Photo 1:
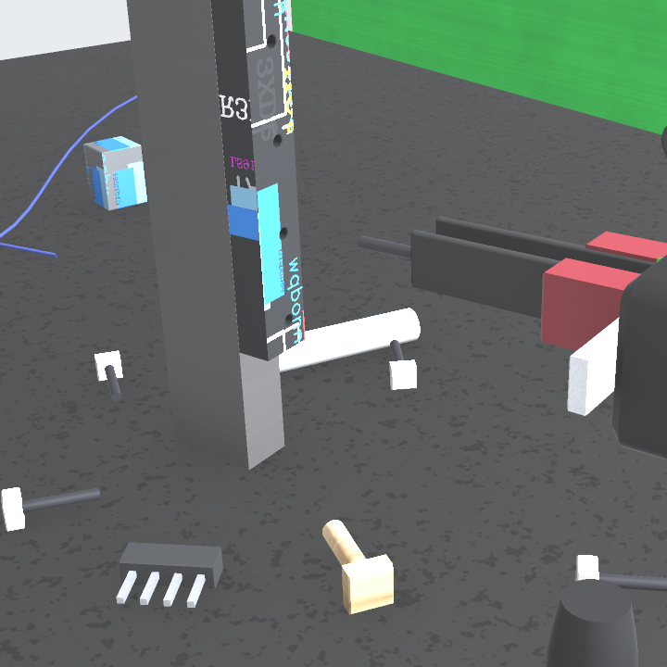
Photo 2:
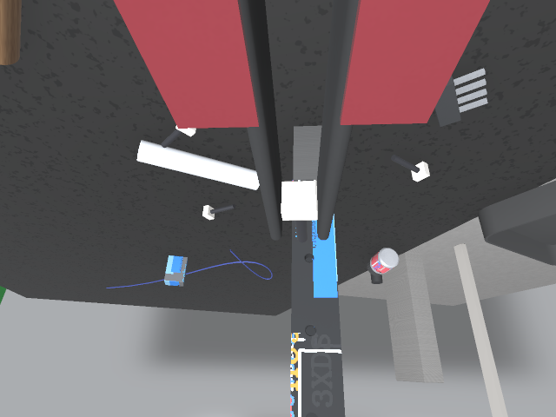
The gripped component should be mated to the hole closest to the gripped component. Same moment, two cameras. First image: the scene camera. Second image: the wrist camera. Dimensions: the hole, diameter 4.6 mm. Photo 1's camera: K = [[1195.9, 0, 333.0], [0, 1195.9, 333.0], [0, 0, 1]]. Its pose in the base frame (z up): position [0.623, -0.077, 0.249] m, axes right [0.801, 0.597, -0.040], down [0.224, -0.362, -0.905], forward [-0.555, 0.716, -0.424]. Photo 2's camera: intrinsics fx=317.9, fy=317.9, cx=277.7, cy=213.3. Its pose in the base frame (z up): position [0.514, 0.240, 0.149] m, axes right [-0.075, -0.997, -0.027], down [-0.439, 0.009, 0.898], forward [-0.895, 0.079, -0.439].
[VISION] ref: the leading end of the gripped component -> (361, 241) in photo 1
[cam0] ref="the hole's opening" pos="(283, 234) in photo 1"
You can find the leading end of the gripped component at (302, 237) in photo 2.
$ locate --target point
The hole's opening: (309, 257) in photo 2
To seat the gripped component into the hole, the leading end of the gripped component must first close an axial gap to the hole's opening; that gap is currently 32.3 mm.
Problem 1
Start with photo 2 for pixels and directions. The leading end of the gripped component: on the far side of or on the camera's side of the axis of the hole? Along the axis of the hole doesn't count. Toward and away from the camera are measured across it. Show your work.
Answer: Photo 2: tip at (302, 237), hole at (309, 257)
Photo 1: tip at (361, 241), hole at (283, 234)
Let g be the gap along the axis, d the offset away from photo 2's camera, and s the offset to the right in photo 2
s ≈ -3.4 mm
In photo 2 it looks 7.9 mm out along the axis: 0.31 g + 0.95 d + 0.03 s = 7.9
In photo 1 it looks 27.1 mm out along the axis: 0.8 g + 0.25 d - 0.55 s = 27.1
Solving: g = 32.2 mm, d = -2.1 mm
So: camera's side
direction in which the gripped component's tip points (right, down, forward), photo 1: [-0.81, -0.22, 0.54]
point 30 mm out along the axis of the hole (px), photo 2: (310, 235)
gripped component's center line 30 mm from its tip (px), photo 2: (299, 203)
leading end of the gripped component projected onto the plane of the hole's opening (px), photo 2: (302, 261)
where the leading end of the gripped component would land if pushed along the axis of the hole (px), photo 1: (289, 225)
